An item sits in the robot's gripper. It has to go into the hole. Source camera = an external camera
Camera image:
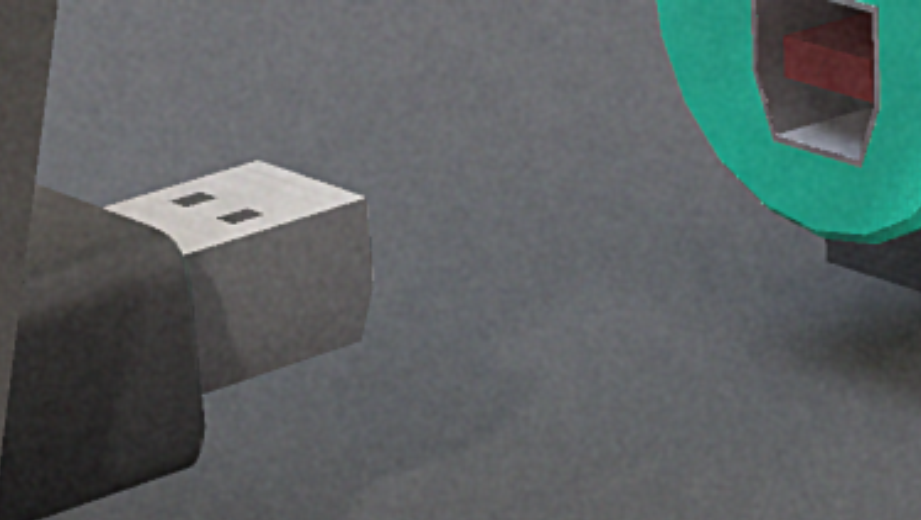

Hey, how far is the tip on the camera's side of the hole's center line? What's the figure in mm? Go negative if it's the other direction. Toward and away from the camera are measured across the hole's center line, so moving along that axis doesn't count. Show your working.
Tip at (321, 252), hole at (815, 72)
Gap along the axis ≈ 31.8 mm
Pushed straight in, it lands at (817, 105)
Its miss has a component of 7.6 px away from the camera
Scale that way ≈ 12.93 px/mm
Offset = 7.6 / 12.93 = 0.6 mm
Final answer: -0.6
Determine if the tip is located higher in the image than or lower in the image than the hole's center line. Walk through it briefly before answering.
Tip at (321, 252), hole at (815, 72)
Gap along the axis ≈ 31.8 mm
Pushed straight in, it lands at (817, 105)
Its miss has a component of 32.9 px down in the image
Scale that way ≈ 19.91 px/mm
Offset = 32.9 / 19.91 = 1.7 mm
Final answer: lower
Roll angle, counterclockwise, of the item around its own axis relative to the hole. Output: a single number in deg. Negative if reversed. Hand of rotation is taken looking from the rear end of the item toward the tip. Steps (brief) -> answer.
Across its tip, its midline runs from (315, 177) to (328, 325)
Matched to the hole, that would run from (315, 177) to (328, 325)
So it's rolled about 0°
Final answer: 0
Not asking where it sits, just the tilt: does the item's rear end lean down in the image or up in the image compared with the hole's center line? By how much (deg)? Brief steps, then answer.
Tip at (321, 252)
10 mm back along its center line: (147, 308)
If it were straight, that would be at (147, 303)
The difference has a component of 4.4 px down in the image
At about 22.25 px/mm, that's 4.4 / 22.25 = 0.2 mm
Its rear end leans asin(0.2 / 10) = 1° that way, so its tip points up in the image
Final answer: down, 1°
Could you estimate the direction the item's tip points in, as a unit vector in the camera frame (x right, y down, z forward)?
[0.70, -0.31, 0.64]
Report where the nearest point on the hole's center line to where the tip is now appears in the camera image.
(318, 215)
